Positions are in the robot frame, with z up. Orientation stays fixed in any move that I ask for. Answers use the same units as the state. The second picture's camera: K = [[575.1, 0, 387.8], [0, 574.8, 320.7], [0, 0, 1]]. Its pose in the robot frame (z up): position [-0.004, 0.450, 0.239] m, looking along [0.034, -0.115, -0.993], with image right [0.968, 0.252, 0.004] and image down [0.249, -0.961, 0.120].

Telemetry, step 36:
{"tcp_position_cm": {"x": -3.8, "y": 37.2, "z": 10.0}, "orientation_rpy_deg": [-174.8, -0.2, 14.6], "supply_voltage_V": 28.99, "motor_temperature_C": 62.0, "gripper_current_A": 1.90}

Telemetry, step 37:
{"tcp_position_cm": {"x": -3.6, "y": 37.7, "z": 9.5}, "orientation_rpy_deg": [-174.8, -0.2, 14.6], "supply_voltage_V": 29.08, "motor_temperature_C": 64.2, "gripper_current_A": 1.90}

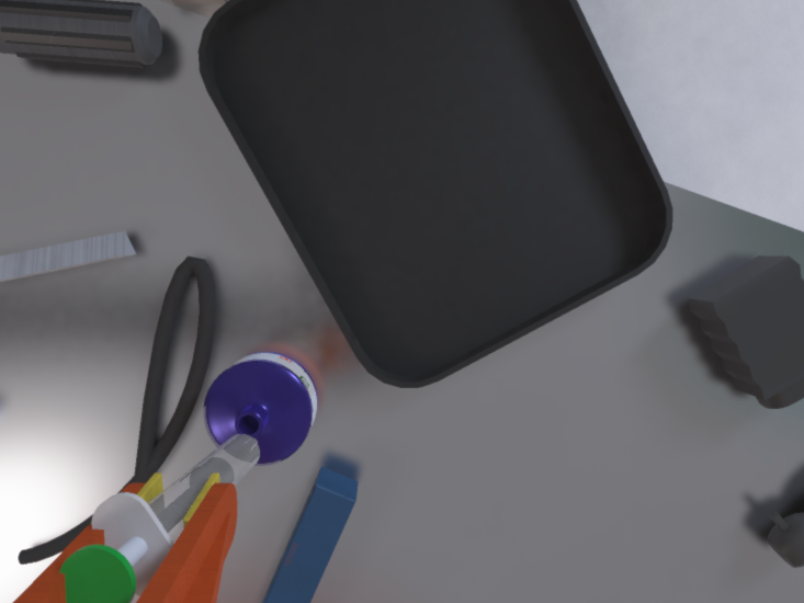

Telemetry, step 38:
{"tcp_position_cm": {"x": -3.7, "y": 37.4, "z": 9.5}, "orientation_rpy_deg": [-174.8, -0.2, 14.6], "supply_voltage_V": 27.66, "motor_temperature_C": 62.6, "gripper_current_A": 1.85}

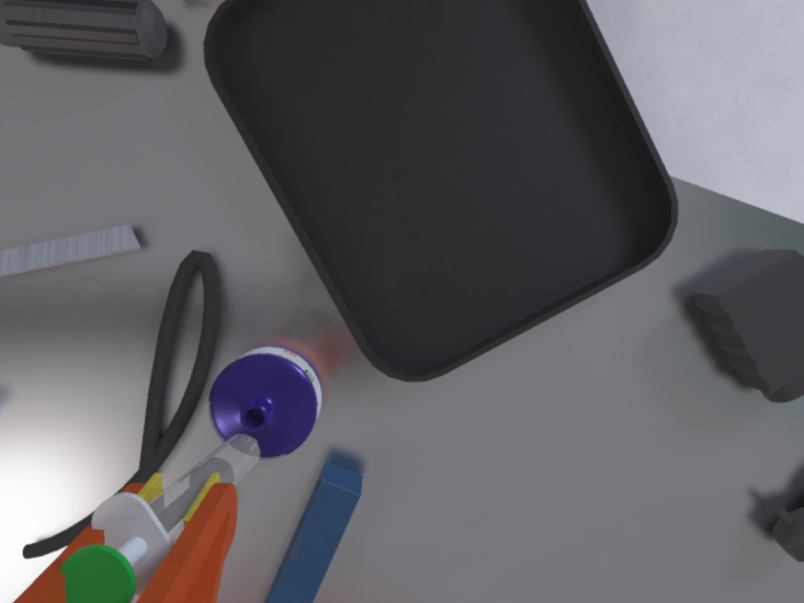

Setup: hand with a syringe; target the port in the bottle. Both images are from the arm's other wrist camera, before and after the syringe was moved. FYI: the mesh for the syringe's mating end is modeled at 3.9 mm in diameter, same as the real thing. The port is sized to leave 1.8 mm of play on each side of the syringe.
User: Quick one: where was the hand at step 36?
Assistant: {"x": -3.8, "y": 37.2, "z": 10.0}
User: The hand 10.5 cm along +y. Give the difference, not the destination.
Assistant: {"x": 0.0, "y": 10.5, "z": 0.0}
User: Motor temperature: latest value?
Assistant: 62.6 C
